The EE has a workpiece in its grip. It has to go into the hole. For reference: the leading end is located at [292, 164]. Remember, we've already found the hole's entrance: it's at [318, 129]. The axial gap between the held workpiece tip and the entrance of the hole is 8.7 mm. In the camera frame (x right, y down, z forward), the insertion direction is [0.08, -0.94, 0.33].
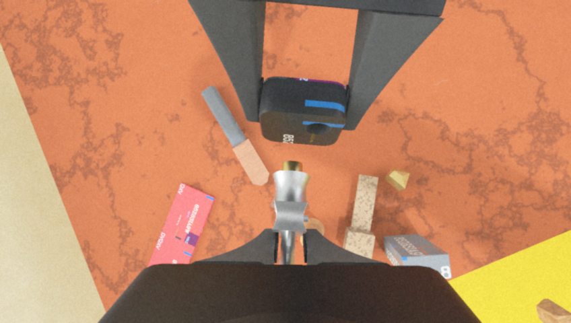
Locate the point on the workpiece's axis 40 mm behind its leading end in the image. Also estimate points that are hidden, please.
[287, 246]
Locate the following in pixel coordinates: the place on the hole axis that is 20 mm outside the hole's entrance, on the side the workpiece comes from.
[315, 173]
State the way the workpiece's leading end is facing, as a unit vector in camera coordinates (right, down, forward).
[0.06, -0.94, 0.33]
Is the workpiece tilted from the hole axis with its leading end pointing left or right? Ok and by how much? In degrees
Left, 2°
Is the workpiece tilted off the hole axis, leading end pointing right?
No
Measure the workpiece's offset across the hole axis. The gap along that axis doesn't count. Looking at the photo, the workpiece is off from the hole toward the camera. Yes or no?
No
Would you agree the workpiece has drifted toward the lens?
No
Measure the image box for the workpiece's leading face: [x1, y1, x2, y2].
[282, 160, 302, 167]
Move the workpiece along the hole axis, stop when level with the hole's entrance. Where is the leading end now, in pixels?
[293, 148]
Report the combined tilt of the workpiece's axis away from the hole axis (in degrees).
2°
